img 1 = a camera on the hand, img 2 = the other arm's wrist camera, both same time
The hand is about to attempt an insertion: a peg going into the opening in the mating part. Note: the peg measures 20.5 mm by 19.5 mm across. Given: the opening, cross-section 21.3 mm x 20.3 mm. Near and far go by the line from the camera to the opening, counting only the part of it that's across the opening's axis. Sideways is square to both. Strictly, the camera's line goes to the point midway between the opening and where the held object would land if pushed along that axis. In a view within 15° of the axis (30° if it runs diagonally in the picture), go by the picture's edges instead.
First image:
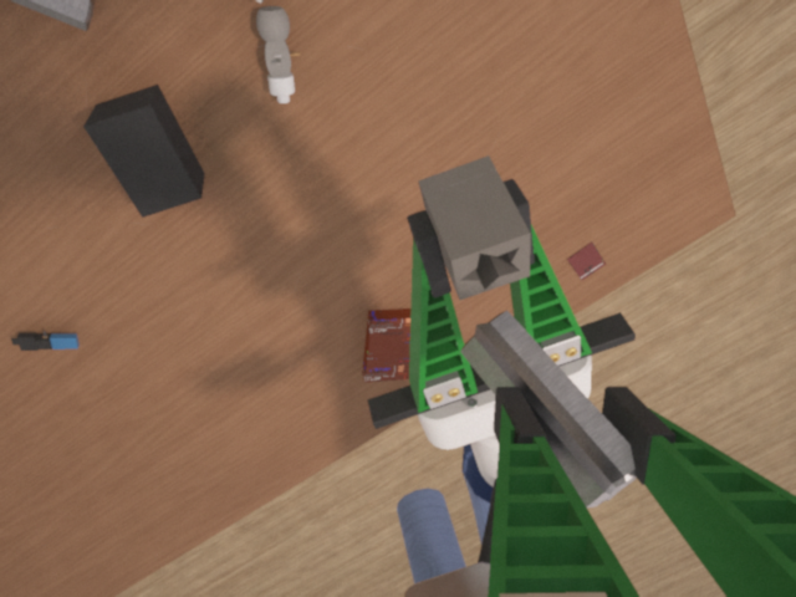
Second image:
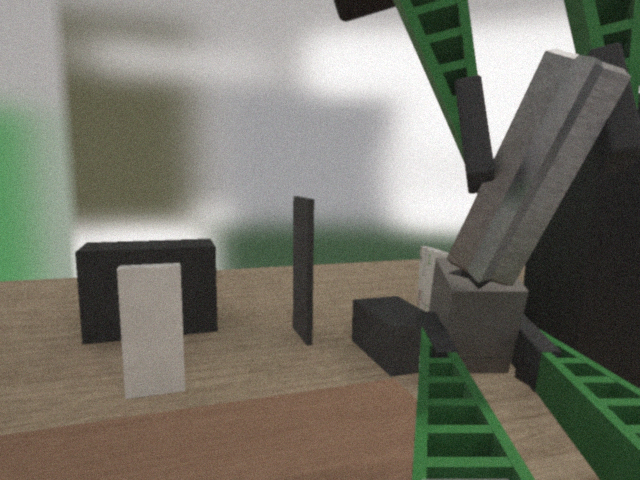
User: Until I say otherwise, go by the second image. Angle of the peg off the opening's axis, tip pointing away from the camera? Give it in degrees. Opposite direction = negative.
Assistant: -7
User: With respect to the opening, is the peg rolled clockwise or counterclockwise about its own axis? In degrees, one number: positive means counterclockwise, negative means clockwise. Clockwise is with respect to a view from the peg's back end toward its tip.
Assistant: -1
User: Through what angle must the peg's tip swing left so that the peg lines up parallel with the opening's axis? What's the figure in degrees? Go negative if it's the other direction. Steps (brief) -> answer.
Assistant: Tip at [477, 271]
50 mm back along its center line: [561, 108]
If it were straight, that would be at [508, 100]
The difference has a component of 55.0 px right
At about 4.27 px/mm, that's 55.0 / 4.27 = 12.9 mm
Its back end leans asin(12.9 / 50) = 15° that way, so its tip points left
Answer: -15
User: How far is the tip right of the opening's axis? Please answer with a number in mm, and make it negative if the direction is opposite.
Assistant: -0.7
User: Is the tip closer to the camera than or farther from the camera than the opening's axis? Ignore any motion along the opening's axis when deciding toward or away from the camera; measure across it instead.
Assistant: Closer
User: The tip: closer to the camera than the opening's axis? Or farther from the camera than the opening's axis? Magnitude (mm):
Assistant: Closer, 19.5 mm
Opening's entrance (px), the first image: [492, 268]
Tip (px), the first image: [484, 331]
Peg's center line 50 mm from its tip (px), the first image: [588, 453]
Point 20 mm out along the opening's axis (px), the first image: [516, 320]
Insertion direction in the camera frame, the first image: [-0.26, -0.81, 0.53]
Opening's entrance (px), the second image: [479, 273]
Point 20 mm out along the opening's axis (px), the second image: [488, 220]
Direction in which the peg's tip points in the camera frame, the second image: [-0.28, 0.86, 0.43]
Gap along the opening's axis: 10.9 mm
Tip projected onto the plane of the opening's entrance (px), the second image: [471, 301]
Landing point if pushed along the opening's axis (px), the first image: [473, 305]
